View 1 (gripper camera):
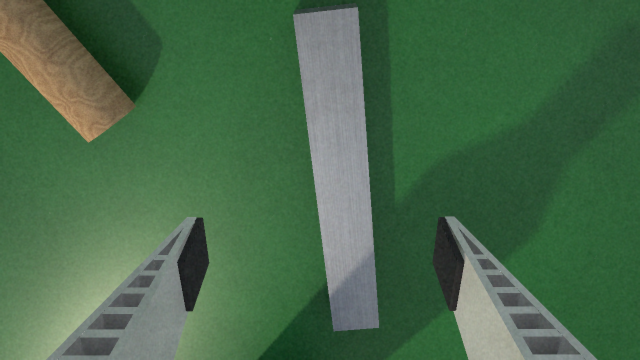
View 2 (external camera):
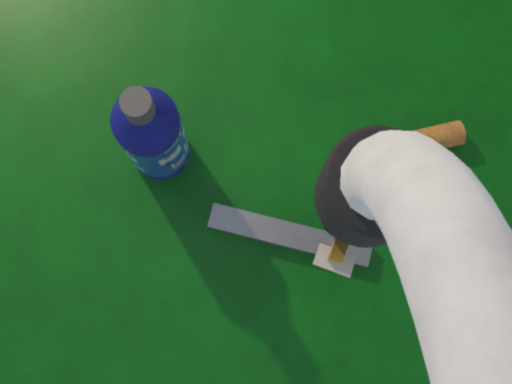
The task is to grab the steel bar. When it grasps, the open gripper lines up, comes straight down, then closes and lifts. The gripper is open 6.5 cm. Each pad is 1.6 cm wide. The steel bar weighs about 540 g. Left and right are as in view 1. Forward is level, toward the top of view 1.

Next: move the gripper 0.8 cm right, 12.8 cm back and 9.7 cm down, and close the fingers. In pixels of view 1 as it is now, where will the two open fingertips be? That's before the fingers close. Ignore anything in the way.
[278, 323] and [387, 323]

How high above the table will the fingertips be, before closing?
0.8 cm

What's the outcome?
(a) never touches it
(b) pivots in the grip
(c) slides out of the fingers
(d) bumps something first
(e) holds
b

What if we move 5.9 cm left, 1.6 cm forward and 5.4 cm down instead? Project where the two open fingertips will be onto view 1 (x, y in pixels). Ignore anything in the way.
[74, 122] and [248, 121]

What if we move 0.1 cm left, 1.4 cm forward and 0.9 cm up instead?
[188, 214] and [445, 214]

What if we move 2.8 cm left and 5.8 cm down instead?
[169, 155] and [333, 155]

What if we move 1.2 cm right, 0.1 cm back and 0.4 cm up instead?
[246, 250] and [479, 250]

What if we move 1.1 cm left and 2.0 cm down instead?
[186, 204] and [387, 204]

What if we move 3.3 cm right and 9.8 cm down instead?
[321, 121] and [458, 121]

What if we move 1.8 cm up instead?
[190, 282] and [451, 282]
